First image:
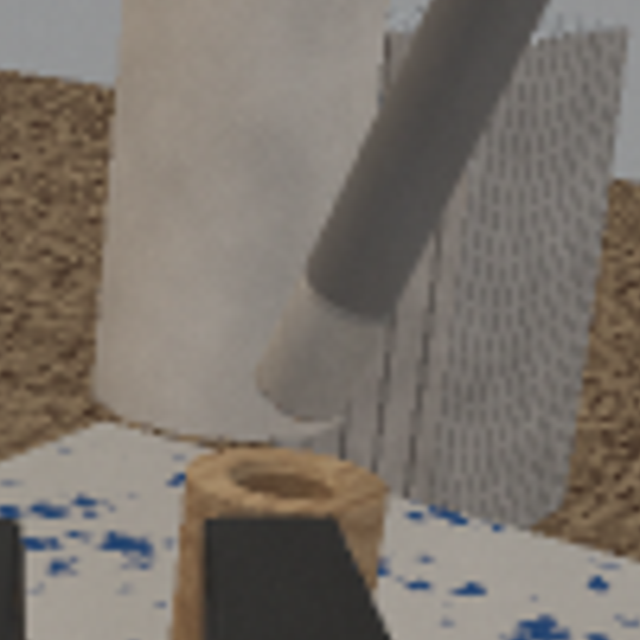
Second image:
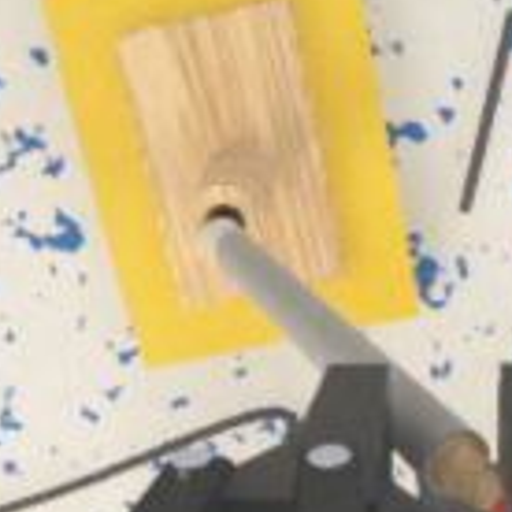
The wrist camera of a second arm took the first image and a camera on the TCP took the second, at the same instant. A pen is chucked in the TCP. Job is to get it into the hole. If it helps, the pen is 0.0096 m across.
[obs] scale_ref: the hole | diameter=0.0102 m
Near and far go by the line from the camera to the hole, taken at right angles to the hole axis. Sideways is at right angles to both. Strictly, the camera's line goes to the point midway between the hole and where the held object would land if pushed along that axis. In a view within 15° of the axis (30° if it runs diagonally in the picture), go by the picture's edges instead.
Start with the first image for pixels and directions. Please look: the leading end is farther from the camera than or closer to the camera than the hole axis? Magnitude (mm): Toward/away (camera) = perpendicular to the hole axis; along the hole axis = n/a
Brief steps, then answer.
The first image: leading end at (295, 400), hole at (287, 479)
The second image: leading end at (219, 237), hole at (223, 225)
Let g be the gap along the axis, d the offset away from the first image's camera, and s the offset to the right in the first image
s ≈ -0.1 mm
In the first image it looks 7.8 mm out along the axis: 0.95 g + 0.31 d = 7.8
In the second image it looks 0.1 mm across the axis (right is positive): -0.88 d + 0.47 s = 0.1
Solving: g = 8.3 mm, d = -0.2 mm
=> 0.2 mm closer
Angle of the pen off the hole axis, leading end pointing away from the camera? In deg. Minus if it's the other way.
+13
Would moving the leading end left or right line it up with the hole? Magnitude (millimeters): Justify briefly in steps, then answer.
Leading end at (295, 400), hole at (287, 479)
Gap along the axis ≈ 8.2 mm
Pushed straight in, it lands at (286, 479)
Its miss has a component of 1.2 px left
Scale that way ≈ 10.08 px/mm
Offset = 1.2 / 10.08 = 0.1 mm
=> 0.1 mm right
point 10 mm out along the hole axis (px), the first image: (298, 382)
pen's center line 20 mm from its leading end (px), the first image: (378, 230)
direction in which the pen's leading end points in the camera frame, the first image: [-0.34, 0.74, 0.58]
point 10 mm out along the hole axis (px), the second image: (218, 238)
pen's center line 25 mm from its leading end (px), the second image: (250, 267)
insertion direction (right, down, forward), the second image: [-0.07, -0.47, 0.88]
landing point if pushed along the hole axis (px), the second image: (223, 226)
